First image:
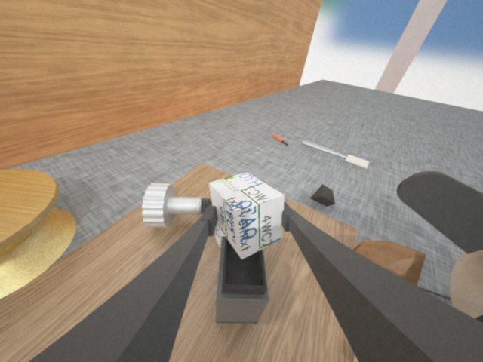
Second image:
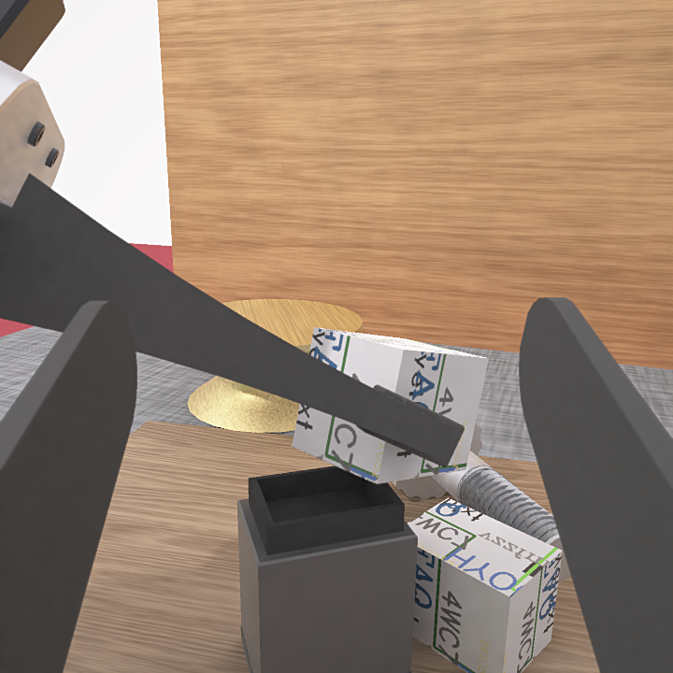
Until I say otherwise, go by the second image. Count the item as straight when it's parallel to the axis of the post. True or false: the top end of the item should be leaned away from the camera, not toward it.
False

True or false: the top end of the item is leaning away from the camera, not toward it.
True

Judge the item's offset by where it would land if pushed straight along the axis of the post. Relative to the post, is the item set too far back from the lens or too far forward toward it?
Too far back from the lens, 4.7 mm.

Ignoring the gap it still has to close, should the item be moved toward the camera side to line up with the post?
Yes

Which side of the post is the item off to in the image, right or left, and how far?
Right, 16.4 mm

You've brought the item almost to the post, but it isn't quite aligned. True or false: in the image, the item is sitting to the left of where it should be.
False

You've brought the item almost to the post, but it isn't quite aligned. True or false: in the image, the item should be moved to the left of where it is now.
True

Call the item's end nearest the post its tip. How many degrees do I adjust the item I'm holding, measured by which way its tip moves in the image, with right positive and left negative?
10°
